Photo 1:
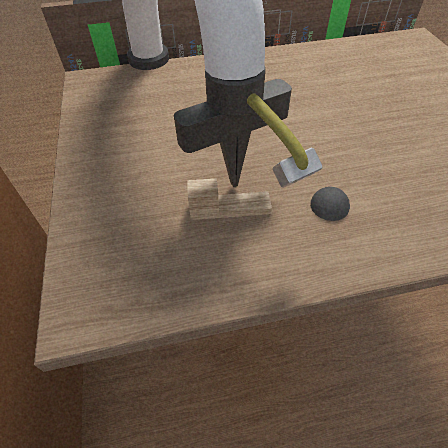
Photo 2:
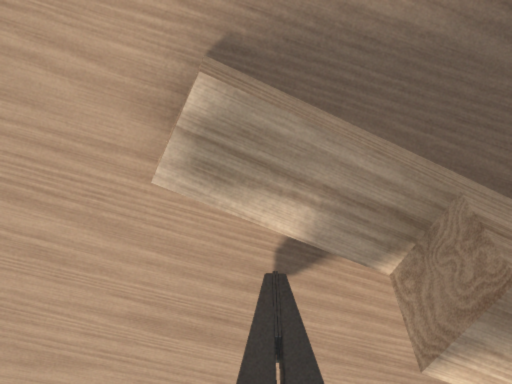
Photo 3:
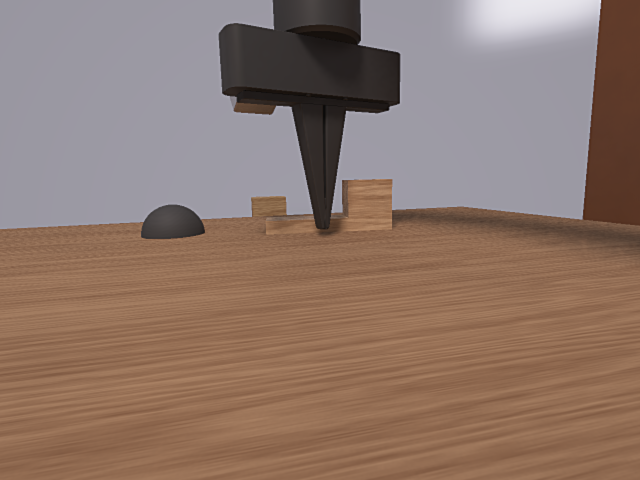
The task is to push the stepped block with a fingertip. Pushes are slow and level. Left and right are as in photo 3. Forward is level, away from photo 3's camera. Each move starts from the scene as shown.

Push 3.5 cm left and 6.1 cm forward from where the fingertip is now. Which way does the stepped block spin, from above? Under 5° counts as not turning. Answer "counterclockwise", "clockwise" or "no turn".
clockwise

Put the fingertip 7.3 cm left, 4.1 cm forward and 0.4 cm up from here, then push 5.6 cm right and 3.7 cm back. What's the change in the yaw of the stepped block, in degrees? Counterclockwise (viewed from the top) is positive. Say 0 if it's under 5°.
26

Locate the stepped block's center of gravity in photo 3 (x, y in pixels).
[346, 210]

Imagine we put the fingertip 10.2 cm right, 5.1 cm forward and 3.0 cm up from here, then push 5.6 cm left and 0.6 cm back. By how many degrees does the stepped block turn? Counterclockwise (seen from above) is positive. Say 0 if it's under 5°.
0

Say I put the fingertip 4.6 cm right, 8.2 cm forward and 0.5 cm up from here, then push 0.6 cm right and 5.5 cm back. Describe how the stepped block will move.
It slides, and turns clockwise by about 40° (seen from above).

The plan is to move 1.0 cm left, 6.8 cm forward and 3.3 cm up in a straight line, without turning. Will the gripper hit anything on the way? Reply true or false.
false

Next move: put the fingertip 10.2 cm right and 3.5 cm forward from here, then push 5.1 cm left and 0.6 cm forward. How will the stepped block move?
It slides along with almost no turn.

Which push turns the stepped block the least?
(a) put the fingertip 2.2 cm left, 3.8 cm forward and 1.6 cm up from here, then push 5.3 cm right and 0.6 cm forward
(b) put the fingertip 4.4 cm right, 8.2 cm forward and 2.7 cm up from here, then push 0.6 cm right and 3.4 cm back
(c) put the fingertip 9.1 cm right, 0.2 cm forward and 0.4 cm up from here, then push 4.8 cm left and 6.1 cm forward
(a)

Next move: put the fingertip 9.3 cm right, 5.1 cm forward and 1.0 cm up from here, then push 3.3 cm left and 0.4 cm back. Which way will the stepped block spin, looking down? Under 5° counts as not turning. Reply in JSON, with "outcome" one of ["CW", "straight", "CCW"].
{"outcome": "straight"}

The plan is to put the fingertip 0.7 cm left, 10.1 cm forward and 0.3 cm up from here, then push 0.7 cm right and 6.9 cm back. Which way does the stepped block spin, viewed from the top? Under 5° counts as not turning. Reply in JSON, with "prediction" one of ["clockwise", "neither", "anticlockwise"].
{"prediction": "anticlockwise"}
